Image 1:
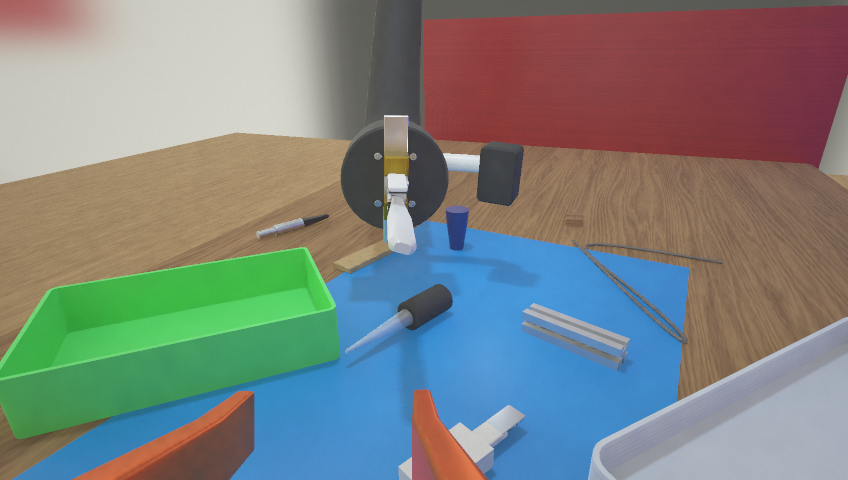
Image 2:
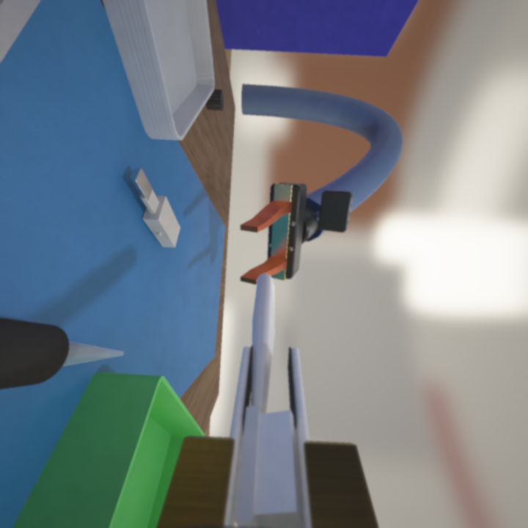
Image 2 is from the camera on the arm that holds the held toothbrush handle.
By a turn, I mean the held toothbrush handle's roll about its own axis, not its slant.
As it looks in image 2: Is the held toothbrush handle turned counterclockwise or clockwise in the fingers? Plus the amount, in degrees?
Counterclockwise, 16°
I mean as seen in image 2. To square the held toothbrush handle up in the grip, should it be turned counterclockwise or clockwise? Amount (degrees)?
Clockwise, 16°
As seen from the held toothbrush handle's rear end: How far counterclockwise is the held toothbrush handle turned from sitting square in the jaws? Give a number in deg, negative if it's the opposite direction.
+16
